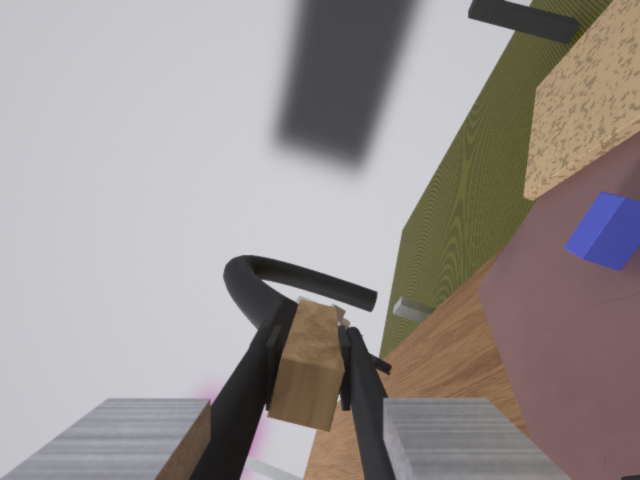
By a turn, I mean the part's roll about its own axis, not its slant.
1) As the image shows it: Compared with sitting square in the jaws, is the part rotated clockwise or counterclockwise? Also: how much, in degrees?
Clockwise, 14°

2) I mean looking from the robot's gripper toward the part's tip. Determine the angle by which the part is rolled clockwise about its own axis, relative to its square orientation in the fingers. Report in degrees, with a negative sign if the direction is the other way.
14
